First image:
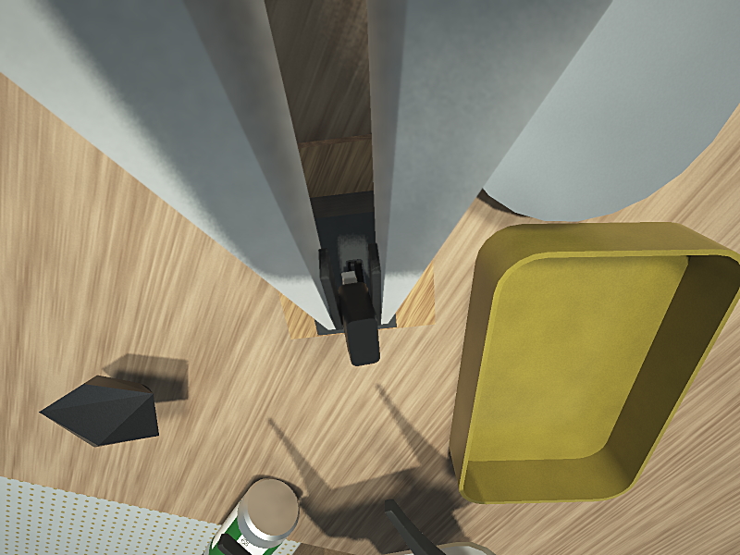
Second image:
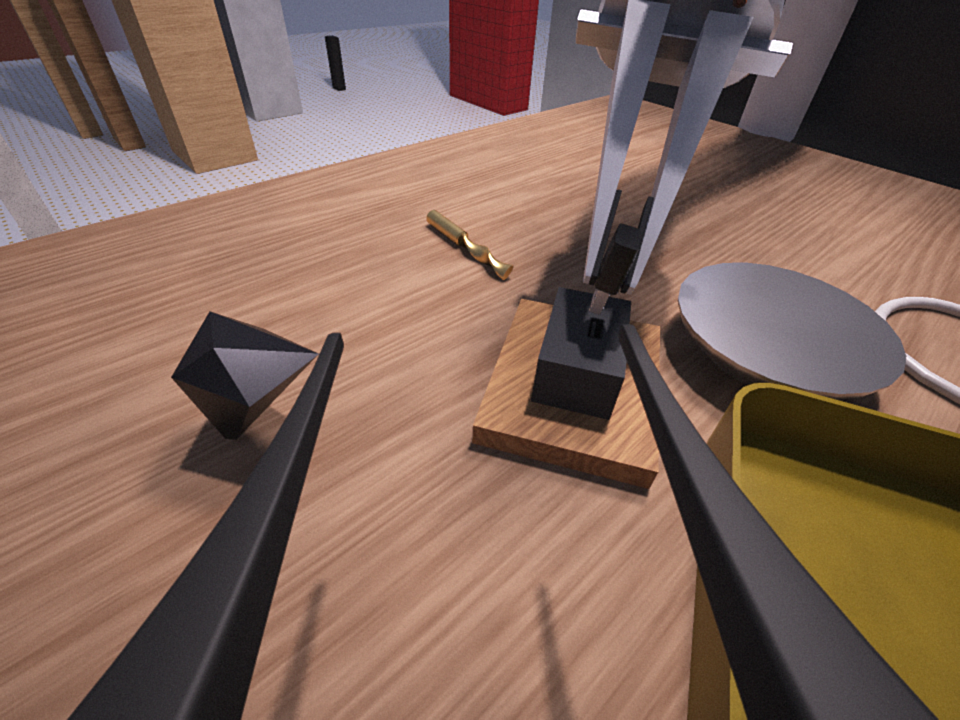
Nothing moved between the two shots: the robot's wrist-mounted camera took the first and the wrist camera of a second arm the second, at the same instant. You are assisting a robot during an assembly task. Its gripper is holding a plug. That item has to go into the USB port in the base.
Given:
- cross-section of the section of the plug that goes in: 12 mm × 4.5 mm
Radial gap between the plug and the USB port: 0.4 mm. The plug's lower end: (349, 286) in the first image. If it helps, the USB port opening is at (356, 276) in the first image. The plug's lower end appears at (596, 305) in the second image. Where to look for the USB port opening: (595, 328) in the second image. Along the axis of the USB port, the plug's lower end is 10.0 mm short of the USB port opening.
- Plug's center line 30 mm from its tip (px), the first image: (362, 339)
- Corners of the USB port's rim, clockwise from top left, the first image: (346, 261), (361, 260), (365, 289), (351, 291)
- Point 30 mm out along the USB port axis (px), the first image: (355, 323)
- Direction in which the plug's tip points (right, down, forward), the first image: [-0.17, -0.48, 0.86]
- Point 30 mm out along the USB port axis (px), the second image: (612, 265)
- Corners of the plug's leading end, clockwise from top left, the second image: (593, 295), (603, 298), (599, 315), (588, 311)
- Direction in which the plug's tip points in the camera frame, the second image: [-0.18, 0.68, 0.71]
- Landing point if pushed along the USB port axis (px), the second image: (591, 324)
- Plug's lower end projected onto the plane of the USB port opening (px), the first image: (350, 272)

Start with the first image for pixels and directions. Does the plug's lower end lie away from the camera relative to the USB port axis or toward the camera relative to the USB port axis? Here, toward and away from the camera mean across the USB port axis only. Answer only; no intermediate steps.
Toward

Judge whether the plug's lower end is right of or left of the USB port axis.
Left

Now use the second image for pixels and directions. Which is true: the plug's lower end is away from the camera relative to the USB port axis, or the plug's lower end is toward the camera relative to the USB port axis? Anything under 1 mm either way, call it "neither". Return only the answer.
Away

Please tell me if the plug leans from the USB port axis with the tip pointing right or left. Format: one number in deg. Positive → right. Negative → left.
-8.7

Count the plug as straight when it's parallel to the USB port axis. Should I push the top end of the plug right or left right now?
Left
